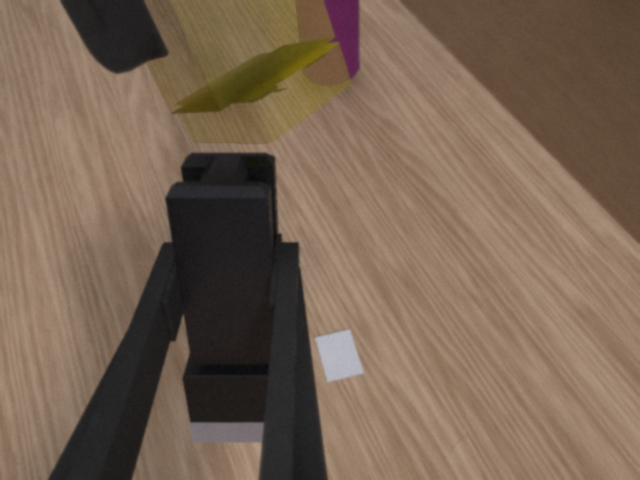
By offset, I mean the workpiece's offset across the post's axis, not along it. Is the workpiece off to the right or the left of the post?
It's off to the right.
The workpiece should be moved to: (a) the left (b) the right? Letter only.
a
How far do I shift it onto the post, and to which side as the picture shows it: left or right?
12.0 mm to the left
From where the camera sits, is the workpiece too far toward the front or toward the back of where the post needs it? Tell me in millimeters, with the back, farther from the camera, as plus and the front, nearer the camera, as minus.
+3.5 mm
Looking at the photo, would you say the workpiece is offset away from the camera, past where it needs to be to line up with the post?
Yes
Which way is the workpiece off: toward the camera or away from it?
Away from the camera, 3.5 mm.
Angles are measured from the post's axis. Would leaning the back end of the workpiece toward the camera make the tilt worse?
No
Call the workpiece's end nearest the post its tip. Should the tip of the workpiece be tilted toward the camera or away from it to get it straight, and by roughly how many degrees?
Away from the camera, 3°
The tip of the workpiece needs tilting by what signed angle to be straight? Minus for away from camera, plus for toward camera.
-3°
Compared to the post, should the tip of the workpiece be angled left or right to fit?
Left.
